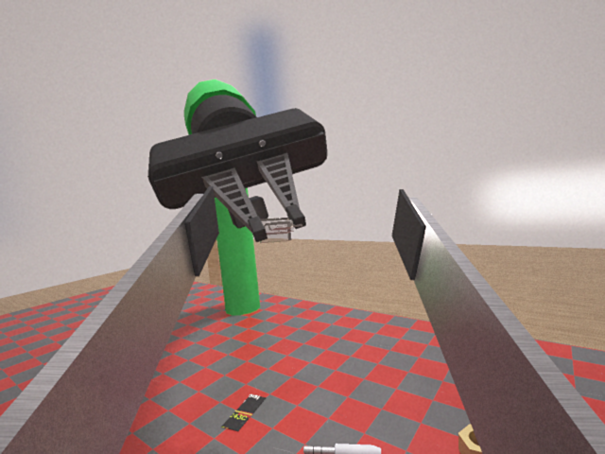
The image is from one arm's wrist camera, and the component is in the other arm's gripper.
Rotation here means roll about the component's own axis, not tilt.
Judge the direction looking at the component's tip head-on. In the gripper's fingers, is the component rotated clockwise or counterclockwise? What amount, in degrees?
14 deg clockwise
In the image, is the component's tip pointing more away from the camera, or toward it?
Toward
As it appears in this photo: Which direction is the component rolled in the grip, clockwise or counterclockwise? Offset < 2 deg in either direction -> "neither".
Clockwise
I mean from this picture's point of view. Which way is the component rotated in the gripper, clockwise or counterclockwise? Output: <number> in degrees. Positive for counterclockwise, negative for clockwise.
-14
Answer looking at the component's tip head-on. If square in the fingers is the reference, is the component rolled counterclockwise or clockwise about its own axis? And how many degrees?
14 deg clockwise
